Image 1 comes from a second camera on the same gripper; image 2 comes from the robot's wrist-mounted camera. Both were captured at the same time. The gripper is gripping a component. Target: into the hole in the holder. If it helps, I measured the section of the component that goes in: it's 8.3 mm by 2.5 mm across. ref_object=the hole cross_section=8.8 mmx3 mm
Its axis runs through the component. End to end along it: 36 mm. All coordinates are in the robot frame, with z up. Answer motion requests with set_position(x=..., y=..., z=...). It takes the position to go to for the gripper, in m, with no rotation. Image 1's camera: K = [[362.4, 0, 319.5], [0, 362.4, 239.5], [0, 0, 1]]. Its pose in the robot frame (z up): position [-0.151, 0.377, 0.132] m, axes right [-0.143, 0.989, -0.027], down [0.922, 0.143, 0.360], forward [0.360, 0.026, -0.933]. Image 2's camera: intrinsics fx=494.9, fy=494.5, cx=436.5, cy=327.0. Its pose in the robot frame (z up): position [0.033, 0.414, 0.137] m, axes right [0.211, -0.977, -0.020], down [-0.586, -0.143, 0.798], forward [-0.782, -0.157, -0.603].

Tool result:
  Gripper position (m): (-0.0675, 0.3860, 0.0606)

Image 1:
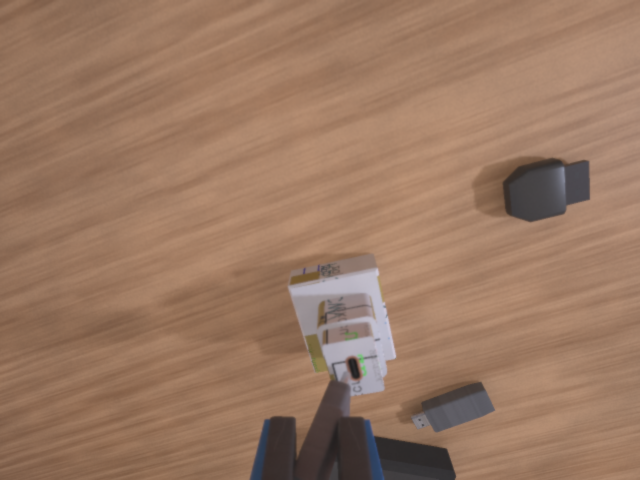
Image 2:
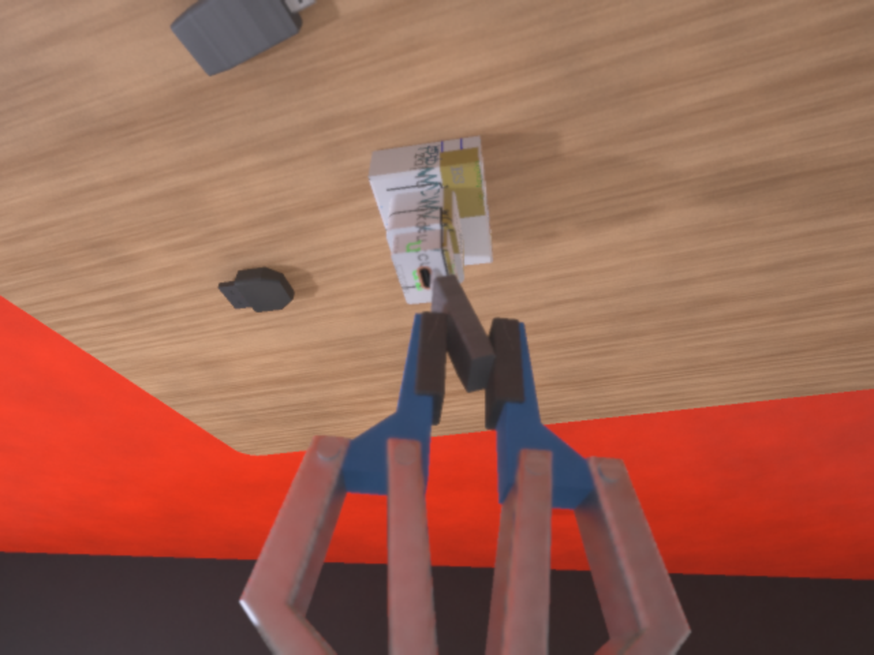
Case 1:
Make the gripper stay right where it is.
set_position(x=-0.0675, y=0.3860, z=0.0606)
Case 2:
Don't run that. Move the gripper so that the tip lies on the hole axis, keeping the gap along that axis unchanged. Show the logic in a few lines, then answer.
Now at (-0.0675, 0.3860, 0.0606)
Move by (-0.0029, 0.0020, 0.0000)
x: -0.0675 - 0.0029 = -0.0704
y: 0.3860 + 0.0020 = 0.3880
z: 0.0606 + 0.0000 = 0.0606
Final answer: set_position(x=-0.0704, y=0.3880, z=0.0606)
